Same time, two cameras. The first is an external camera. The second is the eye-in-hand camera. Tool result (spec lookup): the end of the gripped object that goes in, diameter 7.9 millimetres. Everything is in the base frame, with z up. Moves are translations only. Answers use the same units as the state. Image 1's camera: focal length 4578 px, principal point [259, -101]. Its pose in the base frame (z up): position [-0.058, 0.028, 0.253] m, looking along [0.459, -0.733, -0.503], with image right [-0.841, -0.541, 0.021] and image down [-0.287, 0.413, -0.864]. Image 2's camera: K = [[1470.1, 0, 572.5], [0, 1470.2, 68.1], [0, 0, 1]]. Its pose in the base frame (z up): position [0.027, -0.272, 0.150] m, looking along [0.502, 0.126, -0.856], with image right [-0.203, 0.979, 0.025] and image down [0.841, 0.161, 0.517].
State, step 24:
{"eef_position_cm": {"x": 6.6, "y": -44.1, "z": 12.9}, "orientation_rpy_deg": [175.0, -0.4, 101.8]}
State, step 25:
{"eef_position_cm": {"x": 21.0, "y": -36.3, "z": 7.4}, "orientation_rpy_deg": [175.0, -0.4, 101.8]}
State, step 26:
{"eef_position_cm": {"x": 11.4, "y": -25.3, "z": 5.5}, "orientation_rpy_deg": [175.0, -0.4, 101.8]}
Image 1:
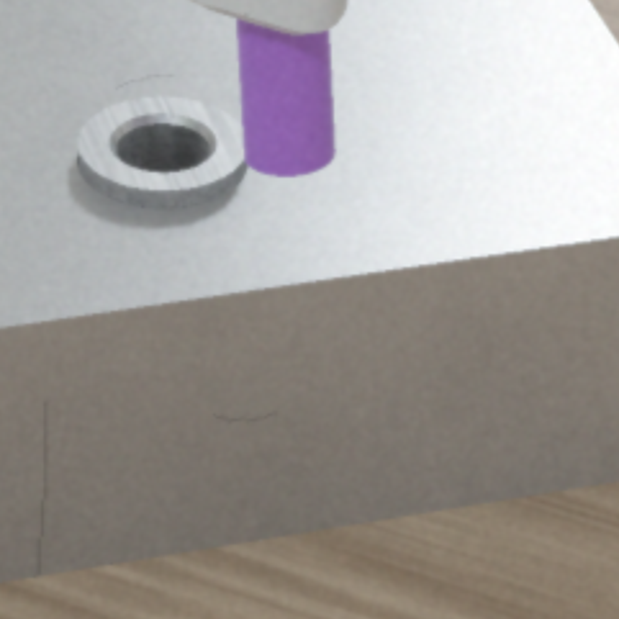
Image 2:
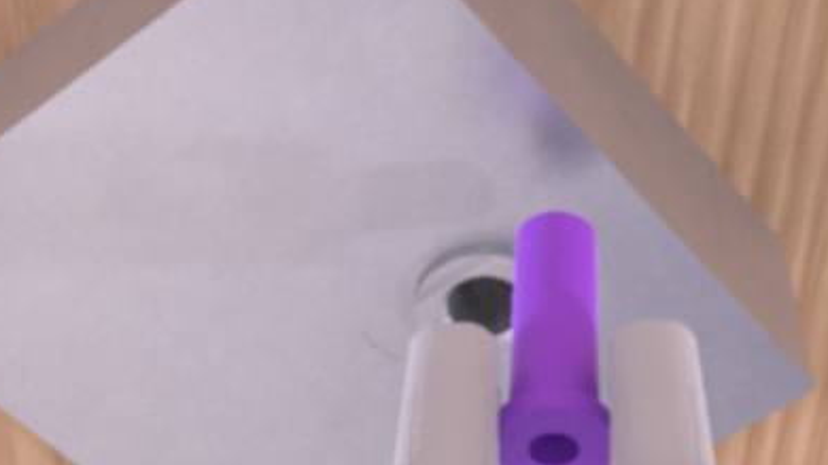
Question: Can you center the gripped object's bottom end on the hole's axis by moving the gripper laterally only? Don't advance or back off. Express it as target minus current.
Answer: {"x": 1.6, "y": -0.4, "z": 0.0}
